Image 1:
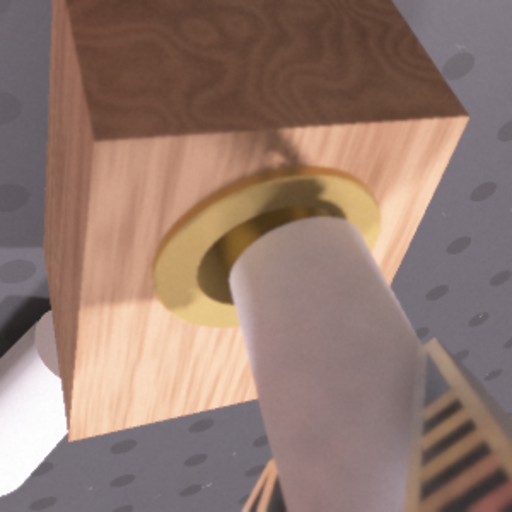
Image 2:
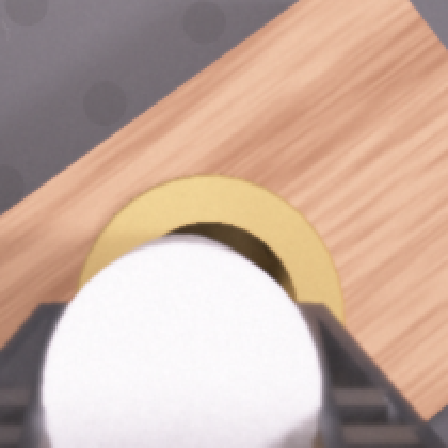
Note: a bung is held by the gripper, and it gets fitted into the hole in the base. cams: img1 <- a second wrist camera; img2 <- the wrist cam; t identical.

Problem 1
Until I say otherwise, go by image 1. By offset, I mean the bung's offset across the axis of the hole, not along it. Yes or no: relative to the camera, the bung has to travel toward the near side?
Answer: No
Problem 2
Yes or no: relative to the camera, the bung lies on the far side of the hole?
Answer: No
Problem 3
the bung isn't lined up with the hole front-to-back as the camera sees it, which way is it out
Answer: forward, toward the camera
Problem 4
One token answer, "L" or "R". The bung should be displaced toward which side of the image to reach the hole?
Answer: L
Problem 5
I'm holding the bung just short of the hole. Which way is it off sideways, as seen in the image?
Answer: Right.
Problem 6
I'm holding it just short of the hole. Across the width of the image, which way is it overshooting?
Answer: To the right.
